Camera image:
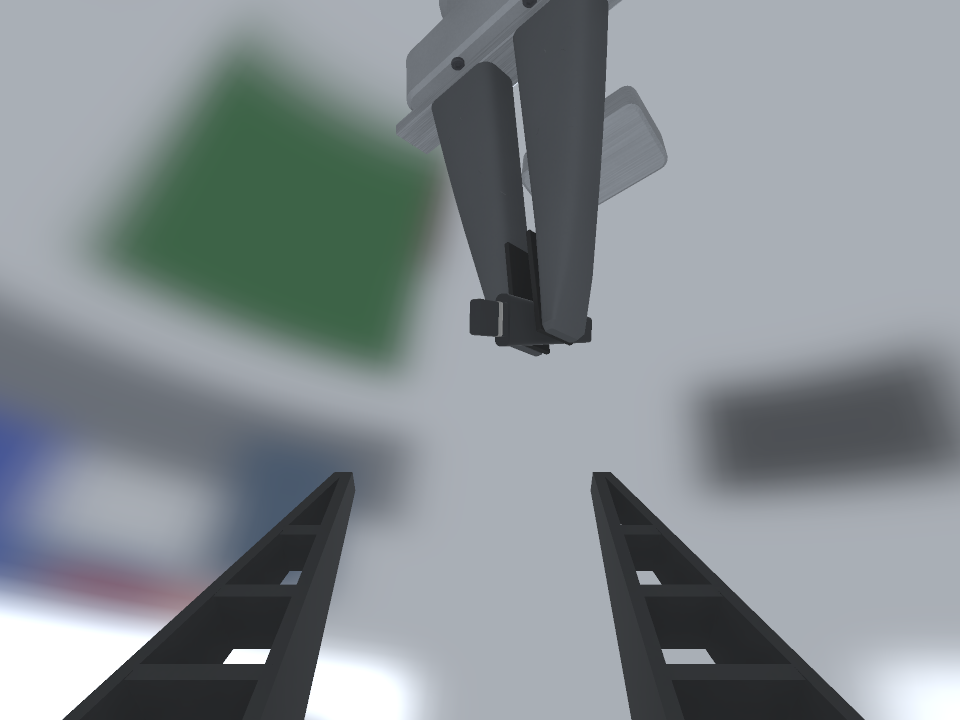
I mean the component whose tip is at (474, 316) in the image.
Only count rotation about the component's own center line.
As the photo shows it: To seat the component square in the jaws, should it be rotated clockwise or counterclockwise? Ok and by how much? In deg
Counterclockwise, 18.3°

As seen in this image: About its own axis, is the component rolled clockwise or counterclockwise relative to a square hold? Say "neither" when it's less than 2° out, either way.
Clockwise

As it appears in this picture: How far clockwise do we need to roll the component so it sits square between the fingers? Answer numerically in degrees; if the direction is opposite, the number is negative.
-18.3

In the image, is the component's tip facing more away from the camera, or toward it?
Toward

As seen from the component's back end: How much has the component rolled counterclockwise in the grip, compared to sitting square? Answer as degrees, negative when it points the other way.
18.3
